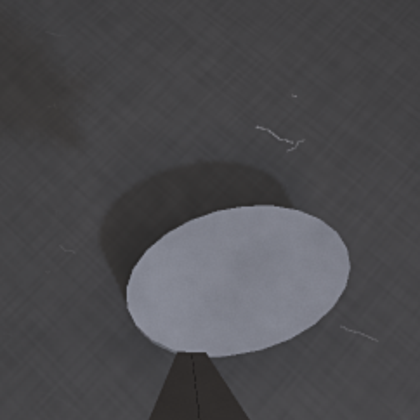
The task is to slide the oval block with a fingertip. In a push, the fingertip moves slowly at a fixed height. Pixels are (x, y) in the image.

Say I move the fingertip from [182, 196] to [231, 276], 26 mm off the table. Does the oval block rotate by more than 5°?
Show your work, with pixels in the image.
In the image, it goes mostly down.
The center of mass is at [233, 284].
The push's line passes through the center of mass.
Pushing down, through the center of mass, slides it with almost no turn.
Answer: No.
